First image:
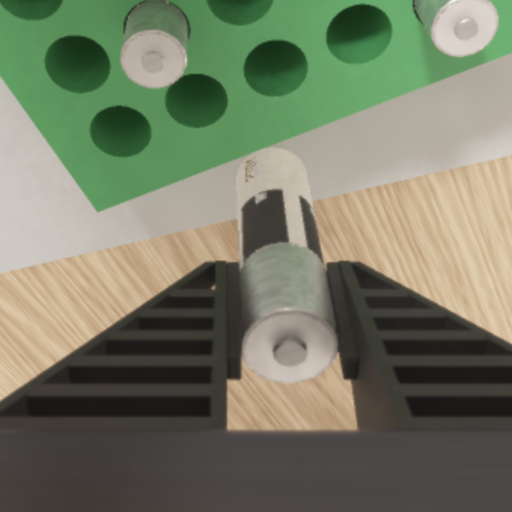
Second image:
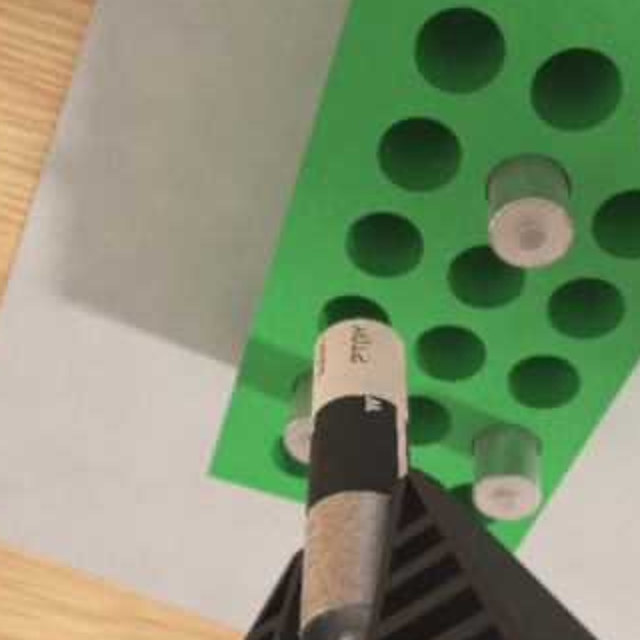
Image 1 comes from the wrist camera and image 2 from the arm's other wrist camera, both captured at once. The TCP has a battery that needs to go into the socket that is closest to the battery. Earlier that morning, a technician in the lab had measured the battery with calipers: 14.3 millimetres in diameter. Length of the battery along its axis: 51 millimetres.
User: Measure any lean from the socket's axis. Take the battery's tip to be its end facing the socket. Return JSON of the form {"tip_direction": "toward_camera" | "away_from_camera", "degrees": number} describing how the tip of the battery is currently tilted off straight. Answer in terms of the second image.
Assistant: {"tip_direction": "toward_camera", "degrees": 3}
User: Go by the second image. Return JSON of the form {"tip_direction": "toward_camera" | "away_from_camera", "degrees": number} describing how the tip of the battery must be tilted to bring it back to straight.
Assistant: {"tip_direction": "away_from_camera", "degrees": 3}
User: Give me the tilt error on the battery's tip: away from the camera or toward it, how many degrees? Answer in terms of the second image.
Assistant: Toward the camera, 3°
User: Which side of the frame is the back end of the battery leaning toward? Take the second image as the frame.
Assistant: Right
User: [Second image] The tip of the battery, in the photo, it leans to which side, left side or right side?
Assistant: left
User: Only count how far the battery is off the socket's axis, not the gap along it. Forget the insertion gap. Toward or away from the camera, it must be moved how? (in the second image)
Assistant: Away from the camera
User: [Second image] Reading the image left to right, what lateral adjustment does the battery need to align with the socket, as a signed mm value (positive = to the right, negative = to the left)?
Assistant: +1.2 mm
